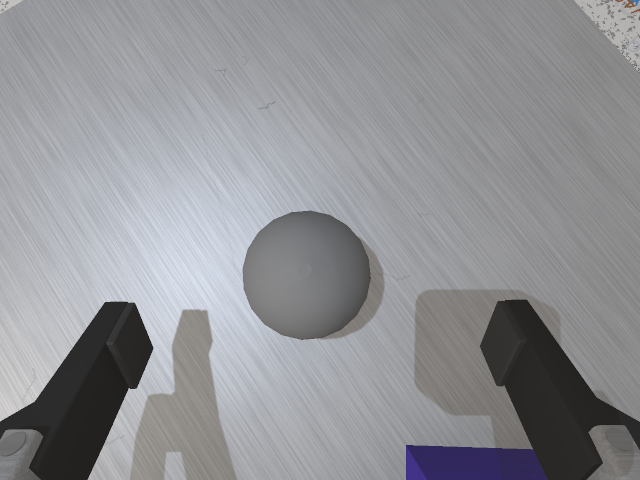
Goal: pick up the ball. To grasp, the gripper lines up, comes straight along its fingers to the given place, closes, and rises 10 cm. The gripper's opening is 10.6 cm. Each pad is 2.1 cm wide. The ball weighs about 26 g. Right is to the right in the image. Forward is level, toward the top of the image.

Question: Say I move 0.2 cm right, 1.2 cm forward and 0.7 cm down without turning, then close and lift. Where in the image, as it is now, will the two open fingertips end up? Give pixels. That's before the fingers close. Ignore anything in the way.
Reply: (162, 287) and (481, 286)

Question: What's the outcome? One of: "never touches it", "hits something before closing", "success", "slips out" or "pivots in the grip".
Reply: success
